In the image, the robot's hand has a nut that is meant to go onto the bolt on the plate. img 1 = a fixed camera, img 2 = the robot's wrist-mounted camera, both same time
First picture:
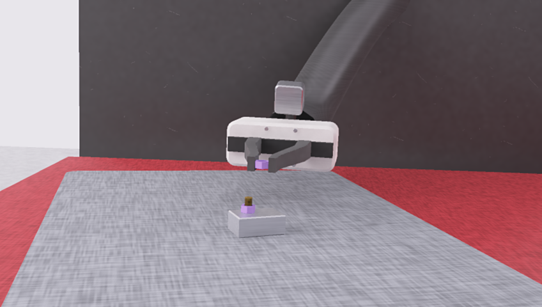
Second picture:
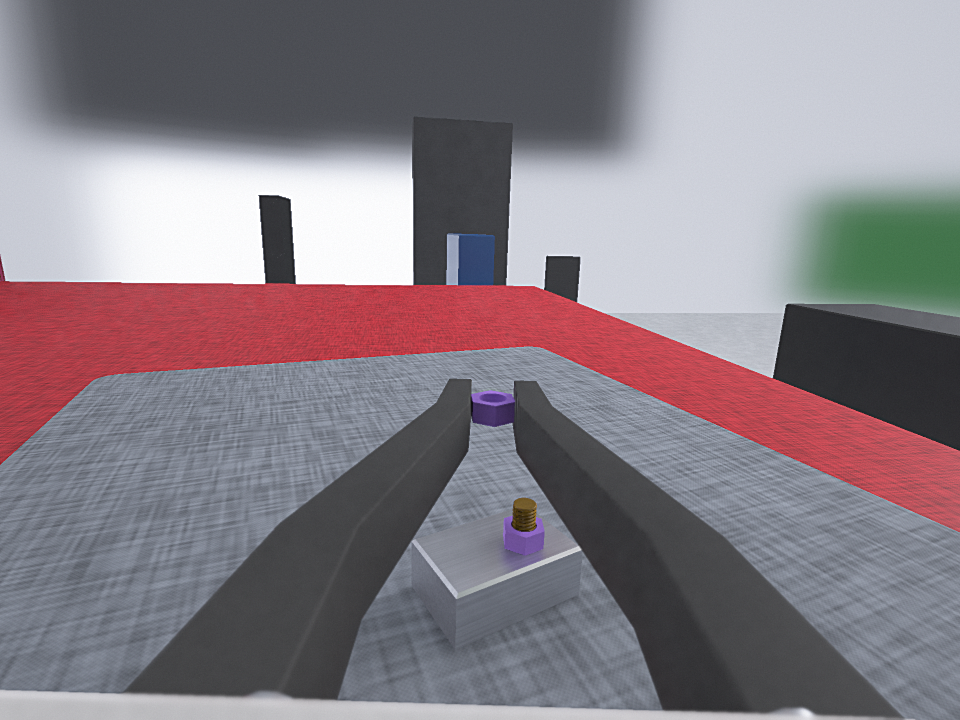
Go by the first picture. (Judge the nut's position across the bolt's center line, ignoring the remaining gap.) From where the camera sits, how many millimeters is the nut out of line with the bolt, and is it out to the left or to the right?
12 mm, to the right
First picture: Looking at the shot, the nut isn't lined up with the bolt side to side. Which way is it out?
Right
